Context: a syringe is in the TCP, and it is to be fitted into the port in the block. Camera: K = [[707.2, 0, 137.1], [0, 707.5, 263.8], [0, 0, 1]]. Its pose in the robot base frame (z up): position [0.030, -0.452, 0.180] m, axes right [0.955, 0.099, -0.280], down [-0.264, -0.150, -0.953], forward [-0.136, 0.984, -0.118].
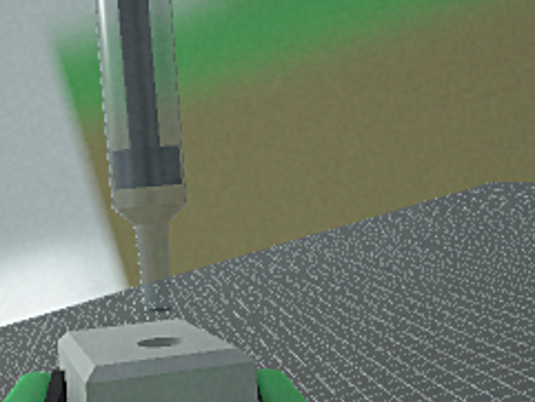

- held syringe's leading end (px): (158, 310)
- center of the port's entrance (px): (161, 342)
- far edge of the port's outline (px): (161, 337)
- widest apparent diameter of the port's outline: 49 px
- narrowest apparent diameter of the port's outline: 10 px
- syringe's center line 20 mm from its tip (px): (148, 188)
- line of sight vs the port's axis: 79°
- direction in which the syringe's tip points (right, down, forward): [0.08, 0.99, 0.10]
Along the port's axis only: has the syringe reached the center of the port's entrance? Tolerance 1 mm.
no
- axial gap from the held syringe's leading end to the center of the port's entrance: 5.8 mm
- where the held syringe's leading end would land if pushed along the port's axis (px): (161, 344)
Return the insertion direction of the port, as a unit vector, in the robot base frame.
[-0.20, -0.06, -0.98]
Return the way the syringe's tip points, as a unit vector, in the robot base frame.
[-0.19, -0.04, -0.98]
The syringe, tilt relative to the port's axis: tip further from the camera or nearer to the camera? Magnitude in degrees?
further, 1°
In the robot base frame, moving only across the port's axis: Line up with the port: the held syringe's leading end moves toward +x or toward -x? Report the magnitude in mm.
-x, 0.2 mm
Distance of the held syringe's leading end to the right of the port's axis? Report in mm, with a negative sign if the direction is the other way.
-0.1
